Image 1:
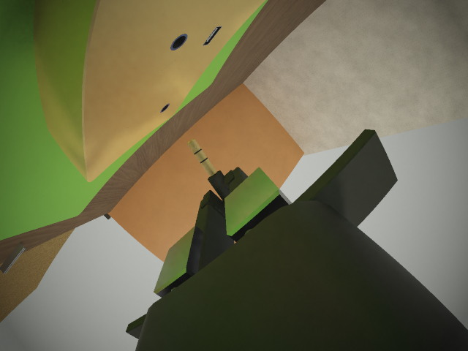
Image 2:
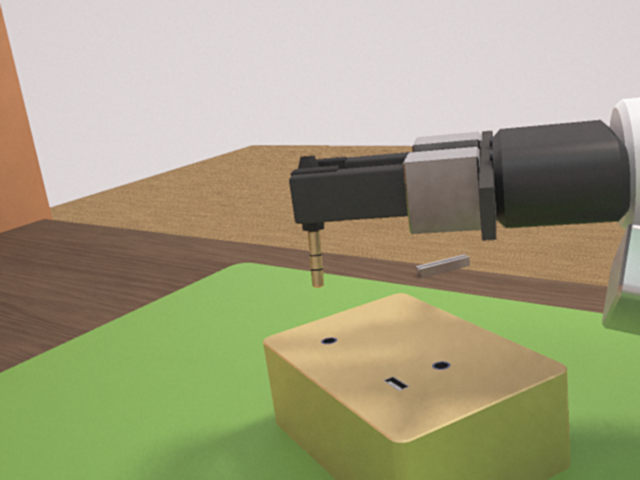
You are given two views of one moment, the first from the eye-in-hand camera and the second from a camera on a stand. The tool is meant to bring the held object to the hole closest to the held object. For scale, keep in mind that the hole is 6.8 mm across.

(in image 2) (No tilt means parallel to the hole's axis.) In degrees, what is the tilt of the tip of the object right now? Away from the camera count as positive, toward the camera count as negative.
-10°
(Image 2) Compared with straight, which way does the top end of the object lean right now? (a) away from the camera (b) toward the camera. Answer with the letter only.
a
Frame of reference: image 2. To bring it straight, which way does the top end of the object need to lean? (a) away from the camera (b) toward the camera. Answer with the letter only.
b
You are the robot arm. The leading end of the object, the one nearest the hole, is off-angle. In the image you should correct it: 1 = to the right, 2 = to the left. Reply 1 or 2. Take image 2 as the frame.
1
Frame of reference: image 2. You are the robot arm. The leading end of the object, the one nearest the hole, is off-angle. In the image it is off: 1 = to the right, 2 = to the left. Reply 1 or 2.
2
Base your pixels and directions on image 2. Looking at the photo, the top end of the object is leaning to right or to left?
right
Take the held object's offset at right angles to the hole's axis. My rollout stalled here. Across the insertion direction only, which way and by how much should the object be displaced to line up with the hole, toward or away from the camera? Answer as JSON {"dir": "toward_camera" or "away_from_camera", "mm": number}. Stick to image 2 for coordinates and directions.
{"dir": "toward_camera", "mm": 4}
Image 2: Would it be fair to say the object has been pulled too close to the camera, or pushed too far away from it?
pushed
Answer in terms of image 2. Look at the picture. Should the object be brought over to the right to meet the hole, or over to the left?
right
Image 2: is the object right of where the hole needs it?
no
